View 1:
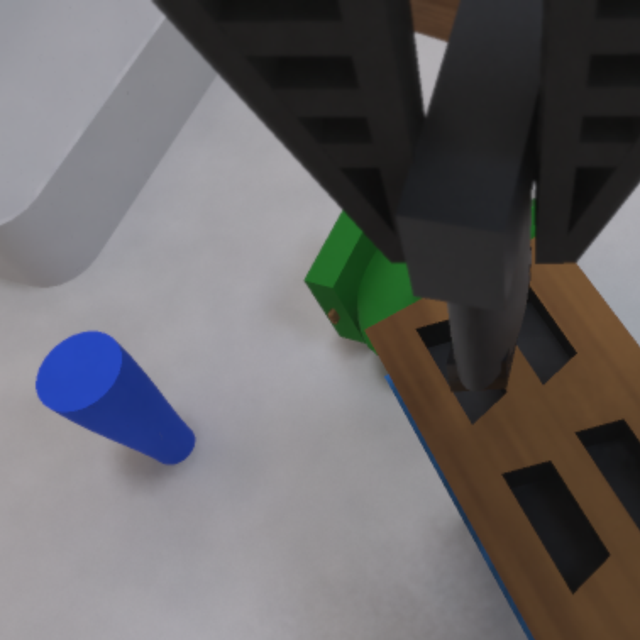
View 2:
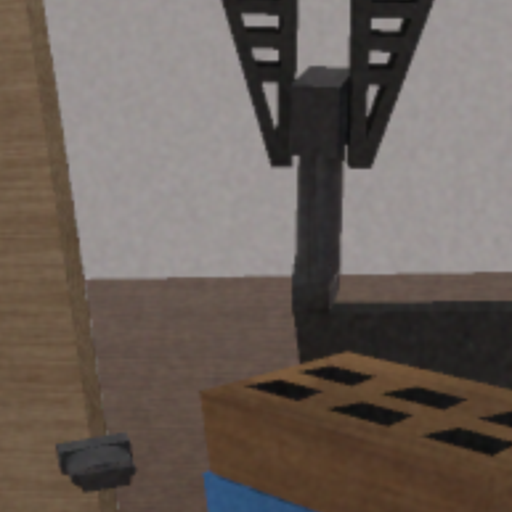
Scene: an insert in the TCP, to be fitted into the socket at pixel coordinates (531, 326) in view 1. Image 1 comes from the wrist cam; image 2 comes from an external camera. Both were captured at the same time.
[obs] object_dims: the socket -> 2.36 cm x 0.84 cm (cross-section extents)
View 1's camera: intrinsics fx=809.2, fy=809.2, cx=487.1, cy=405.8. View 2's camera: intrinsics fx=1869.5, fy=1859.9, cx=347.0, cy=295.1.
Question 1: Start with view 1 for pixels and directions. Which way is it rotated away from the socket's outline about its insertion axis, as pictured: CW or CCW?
CW
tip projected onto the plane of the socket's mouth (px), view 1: x=511, y=391
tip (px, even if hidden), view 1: x=493, y=331
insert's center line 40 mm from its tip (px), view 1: x=486, y=162
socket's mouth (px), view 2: x=338, y=375
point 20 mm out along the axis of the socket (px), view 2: x=328, y=290
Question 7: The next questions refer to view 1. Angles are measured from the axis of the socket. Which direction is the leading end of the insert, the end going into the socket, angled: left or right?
left
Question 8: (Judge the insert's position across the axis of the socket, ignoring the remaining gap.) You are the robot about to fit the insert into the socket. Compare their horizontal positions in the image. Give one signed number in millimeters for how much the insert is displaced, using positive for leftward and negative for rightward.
+6.3 mm
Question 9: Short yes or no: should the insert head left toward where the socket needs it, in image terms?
No
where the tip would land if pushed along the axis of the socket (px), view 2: x=327, y=390
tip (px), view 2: x=316, y=301
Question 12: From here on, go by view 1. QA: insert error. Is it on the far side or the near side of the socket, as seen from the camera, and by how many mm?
Near side, 12.0 mm
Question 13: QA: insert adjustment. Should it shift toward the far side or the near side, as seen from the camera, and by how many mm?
Far side, 12.0 mm
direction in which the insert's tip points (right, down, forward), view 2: [-0.04, 0.97, 0.26]
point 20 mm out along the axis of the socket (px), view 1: x=516, y=261
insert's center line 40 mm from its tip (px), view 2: x=322, y=121
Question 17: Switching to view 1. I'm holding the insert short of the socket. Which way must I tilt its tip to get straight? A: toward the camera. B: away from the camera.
A
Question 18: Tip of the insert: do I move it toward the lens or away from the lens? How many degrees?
Toward the lens, 6°
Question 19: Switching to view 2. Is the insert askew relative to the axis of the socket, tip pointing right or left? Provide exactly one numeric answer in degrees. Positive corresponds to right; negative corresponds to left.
-8
